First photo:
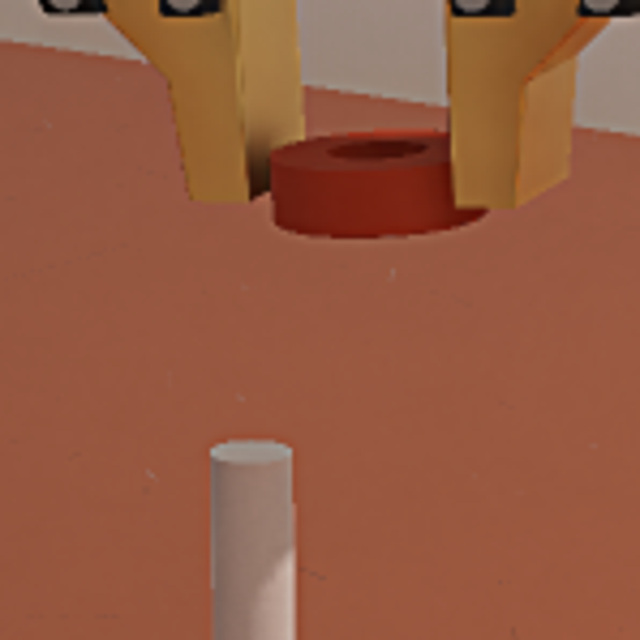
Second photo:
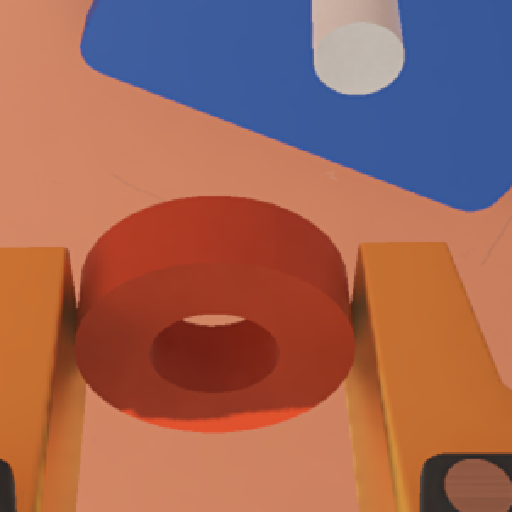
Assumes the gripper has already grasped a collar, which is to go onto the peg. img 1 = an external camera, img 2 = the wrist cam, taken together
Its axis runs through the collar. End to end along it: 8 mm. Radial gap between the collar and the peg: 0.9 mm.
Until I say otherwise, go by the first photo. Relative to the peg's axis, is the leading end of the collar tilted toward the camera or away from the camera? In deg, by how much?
2° toward
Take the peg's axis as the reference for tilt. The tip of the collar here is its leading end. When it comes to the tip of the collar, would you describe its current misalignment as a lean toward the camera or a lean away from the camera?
Toward
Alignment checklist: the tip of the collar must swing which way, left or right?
left
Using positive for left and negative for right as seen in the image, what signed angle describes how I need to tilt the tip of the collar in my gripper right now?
3°
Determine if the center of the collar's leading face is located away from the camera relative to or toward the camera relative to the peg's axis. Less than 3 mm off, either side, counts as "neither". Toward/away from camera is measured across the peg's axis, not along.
neither
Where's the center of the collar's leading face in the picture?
[381, 216]
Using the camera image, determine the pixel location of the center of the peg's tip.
[250, 451]
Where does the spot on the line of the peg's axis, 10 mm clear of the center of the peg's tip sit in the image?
[249, 369]
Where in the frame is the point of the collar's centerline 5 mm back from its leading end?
[378, 174]
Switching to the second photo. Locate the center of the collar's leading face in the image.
[213, 287]
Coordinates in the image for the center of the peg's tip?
[358, 59]
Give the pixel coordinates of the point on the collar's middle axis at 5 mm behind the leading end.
[214, 329]
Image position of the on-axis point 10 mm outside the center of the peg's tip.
[363, 119]
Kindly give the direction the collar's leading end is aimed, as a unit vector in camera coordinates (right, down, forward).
[0.01, -0.72, 0.70]
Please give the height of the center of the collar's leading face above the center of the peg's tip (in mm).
28.5
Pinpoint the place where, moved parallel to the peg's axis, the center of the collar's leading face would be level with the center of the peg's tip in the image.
[224, 95]
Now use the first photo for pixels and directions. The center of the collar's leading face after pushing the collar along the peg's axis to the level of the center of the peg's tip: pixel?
[383, 452]
